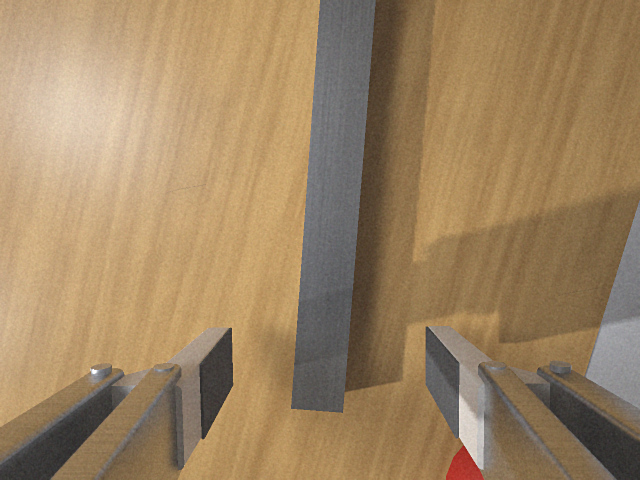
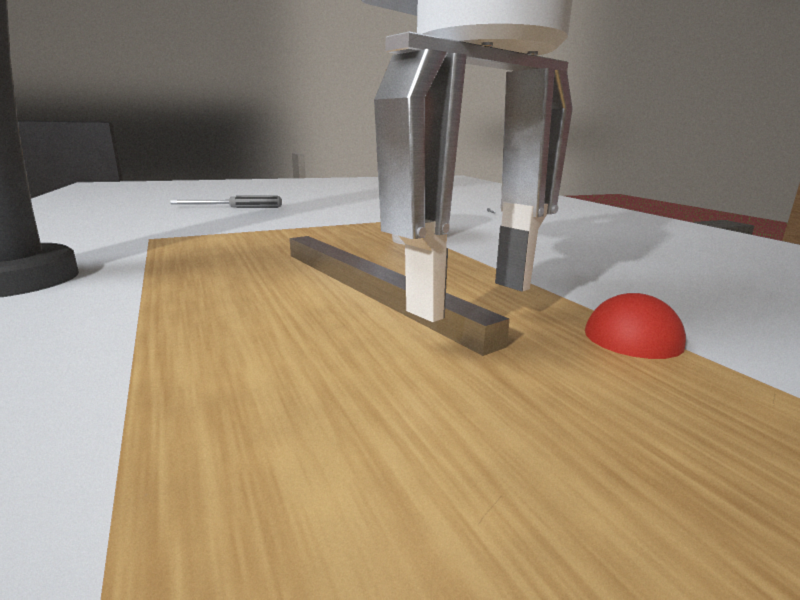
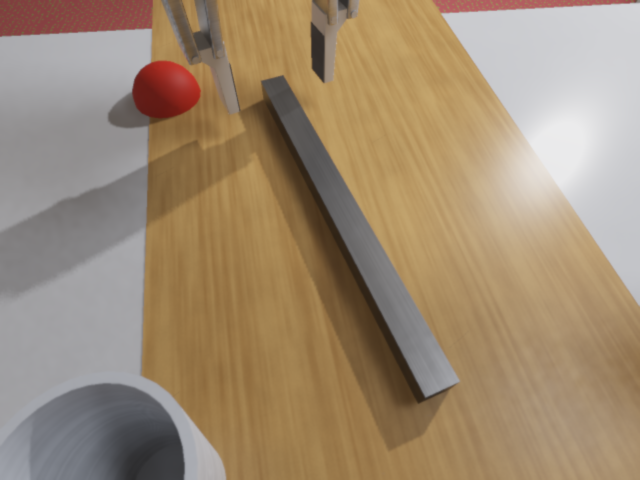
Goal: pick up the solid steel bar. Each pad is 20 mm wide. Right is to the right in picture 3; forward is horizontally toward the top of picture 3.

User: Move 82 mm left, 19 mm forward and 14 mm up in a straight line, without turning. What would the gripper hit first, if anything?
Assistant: Nothing
